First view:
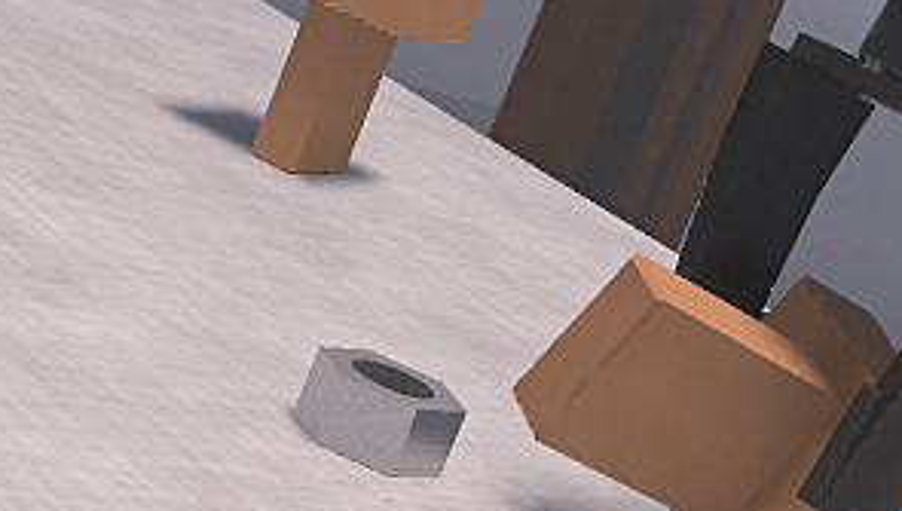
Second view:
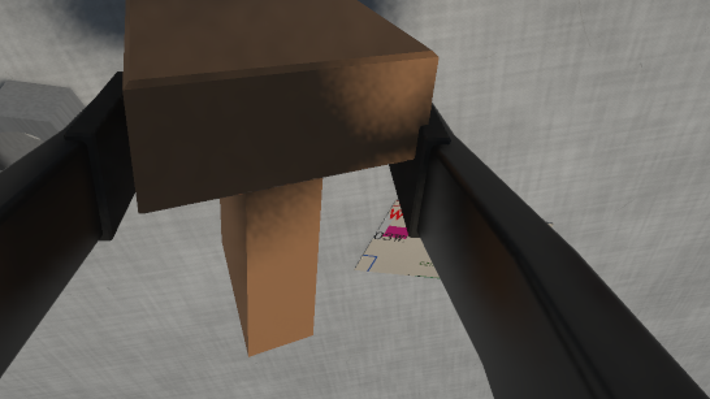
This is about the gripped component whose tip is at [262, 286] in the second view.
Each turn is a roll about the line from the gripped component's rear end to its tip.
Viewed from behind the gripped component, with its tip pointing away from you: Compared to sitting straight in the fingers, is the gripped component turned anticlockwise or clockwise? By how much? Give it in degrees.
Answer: 18 degrees anticlockwise
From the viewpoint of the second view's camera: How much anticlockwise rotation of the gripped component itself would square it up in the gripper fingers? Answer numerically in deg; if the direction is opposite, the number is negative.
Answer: -18
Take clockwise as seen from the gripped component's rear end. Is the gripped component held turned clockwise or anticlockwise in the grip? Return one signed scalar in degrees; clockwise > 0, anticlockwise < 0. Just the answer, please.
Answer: -18
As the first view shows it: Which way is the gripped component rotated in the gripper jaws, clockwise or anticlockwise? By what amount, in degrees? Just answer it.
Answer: 18 degrees clockwise
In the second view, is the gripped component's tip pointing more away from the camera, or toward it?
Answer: Away
